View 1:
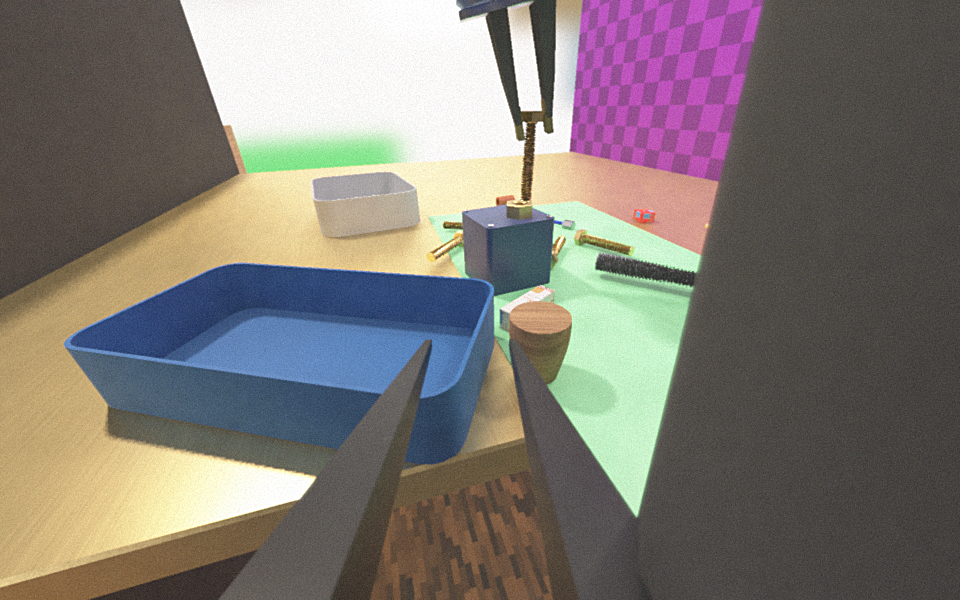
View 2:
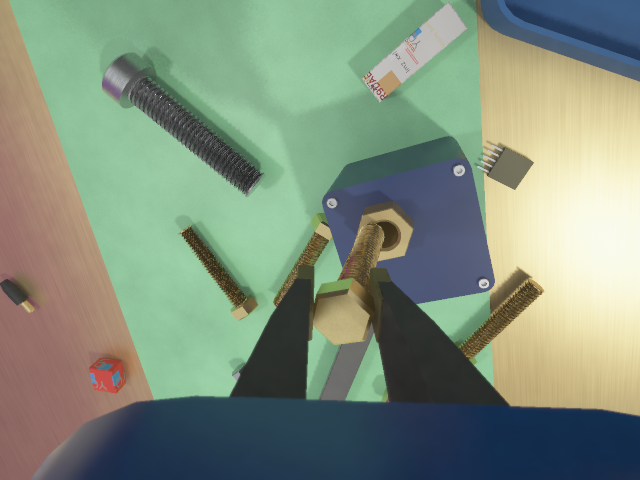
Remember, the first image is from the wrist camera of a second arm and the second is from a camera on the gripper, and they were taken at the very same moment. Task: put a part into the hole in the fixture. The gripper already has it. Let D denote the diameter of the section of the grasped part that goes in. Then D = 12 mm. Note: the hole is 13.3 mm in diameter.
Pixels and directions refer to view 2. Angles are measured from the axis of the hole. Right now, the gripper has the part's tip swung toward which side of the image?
Right

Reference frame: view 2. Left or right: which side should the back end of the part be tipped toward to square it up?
Right

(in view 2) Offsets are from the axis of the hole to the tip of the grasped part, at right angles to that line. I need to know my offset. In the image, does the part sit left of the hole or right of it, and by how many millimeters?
Left of it, 5.3 mm

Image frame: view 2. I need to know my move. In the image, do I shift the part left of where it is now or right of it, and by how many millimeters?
Right of it, 5.3 mm
